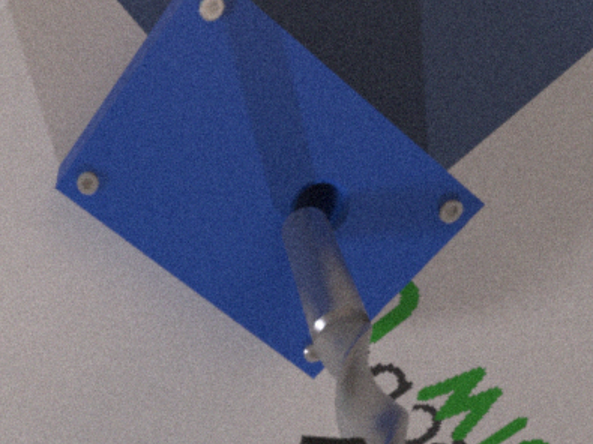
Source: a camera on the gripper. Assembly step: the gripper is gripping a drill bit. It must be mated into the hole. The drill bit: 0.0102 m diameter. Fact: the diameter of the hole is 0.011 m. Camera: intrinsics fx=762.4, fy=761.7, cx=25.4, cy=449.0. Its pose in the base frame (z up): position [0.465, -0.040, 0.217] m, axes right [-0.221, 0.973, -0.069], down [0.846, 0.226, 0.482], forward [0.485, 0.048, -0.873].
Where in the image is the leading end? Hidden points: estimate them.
(304, 226)

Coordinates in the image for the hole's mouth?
(320, 208)

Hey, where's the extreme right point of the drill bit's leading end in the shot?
(322, 227)

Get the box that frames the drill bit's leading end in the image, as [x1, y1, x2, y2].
[285, 209, 323, 243]

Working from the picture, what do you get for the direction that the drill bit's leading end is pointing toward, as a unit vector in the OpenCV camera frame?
[0.13, -0.64, 0.76]

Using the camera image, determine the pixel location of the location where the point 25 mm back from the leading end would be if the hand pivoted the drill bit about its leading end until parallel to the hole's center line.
(335, 255)

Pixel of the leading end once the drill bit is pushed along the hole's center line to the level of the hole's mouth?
(299, 222)

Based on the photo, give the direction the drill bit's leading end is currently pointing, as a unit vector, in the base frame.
[-0.20, 0.02, -0.98]

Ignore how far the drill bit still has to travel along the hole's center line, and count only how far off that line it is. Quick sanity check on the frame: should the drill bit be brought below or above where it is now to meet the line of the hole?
Above

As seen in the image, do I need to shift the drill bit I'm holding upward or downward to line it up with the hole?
upward

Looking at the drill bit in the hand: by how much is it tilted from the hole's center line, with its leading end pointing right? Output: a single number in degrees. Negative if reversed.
3

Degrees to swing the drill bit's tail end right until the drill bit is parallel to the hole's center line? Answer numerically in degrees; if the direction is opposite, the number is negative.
3

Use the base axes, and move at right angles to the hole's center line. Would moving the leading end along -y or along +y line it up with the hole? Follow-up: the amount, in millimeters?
3.3 mm +y

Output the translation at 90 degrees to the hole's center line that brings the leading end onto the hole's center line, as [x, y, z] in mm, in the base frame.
[-4.1, 3.3, 0.0]

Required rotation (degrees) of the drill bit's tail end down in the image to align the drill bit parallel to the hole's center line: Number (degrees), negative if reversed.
-11

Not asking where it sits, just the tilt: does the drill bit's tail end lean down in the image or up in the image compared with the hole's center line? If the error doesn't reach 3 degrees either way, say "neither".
Down

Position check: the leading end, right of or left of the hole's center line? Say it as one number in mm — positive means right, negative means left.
-4.2

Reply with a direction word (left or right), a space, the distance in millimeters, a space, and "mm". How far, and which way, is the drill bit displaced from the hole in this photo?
left 4.2 mm
